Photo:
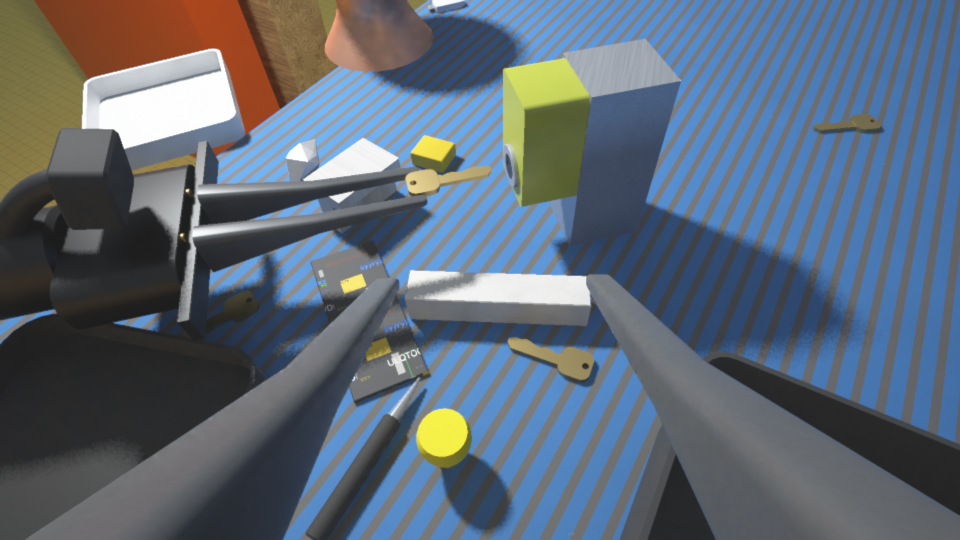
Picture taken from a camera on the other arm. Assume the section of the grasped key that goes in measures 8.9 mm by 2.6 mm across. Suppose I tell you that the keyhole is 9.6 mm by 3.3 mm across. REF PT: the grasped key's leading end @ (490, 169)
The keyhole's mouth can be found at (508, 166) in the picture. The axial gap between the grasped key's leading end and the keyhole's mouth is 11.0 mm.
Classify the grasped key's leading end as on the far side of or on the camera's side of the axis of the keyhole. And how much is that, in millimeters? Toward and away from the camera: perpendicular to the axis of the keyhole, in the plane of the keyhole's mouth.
Unclear from this view: somewhere between 10 mm to the camera's side and 2 mm to the far side. A closer look or another angle would help.
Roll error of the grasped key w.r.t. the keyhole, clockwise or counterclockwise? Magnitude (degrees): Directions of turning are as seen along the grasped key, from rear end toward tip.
Hard to tell from this view: somewhere between 9 deg clockwise and 21 deg counterclockwise. A closer look or another angle would help.
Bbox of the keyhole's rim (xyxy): [506, 158, 511, 173]
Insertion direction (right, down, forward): [0.97, -0.21, 0.12]
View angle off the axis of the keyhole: 78 deg
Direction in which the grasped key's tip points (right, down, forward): [0.97, -0.21, 0.12]
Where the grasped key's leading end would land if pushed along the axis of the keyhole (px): (508, 166)
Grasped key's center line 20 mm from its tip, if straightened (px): (457, 176)
